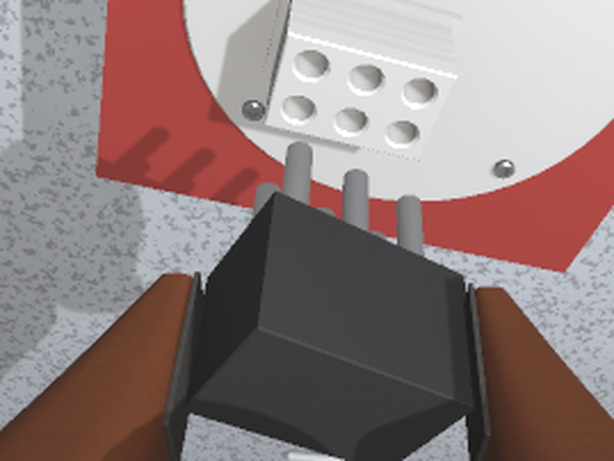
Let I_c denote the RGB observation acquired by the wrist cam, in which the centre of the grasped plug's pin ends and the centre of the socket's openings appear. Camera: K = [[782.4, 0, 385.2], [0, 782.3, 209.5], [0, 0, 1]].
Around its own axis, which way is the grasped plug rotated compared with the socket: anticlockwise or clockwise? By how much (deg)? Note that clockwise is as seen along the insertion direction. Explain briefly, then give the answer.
Across its tip, its midline runs from (276, 168) to (398, 224)
Matched to the socket, that would run from (268, 182) to (406, 212)
So it's rolled about 16° clockwise
Answer: Clockwise, 16 degrees
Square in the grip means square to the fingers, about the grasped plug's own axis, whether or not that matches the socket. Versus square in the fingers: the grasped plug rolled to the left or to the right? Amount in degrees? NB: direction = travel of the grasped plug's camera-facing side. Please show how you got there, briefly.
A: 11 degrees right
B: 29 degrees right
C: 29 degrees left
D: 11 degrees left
Across its tip, its midline runs from (276, 168) to (398, 224)
Square in the fingers, that would run from (267, 194) to (410, 201)
So it's rolled about 29° to the right
Answer: B
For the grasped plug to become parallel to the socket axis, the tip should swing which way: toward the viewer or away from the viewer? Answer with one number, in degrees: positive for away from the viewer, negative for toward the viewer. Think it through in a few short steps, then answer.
If it were straight, the grasped plug would be seen about 44° from end-on
It's seen about 44° from end-on
Its back end leans 44 - 44 = 0°
Answer: 0
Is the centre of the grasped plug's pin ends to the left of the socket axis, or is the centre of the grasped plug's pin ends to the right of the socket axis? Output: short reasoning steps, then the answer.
Tip at (339, 197), socket at (358, 102)
Gap along the axis ≈ 29.7 mm
Pushed straight in, it lands at (343, 102)
Its miss has a component of 14.7 px to the left
Scale that way ≈ 4.59 px/mm
Offset = 14.7 / 4.59 = 3.2 mm
Answer: Left
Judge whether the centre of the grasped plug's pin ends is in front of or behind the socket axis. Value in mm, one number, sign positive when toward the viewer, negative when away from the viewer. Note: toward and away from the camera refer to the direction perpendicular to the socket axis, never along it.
-0.3
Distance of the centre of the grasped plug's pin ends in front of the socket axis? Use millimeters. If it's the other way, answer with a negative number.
-0.3
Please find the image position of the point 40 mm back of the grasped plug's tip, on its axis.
(331, 377)
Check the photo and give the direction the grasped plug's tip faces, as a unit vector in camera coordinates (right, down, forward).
[-0.01, -0.71, 0.71]
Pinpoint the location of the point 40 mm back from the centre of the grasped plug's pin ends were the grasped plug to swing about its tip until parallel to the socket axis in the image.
(331, 377)
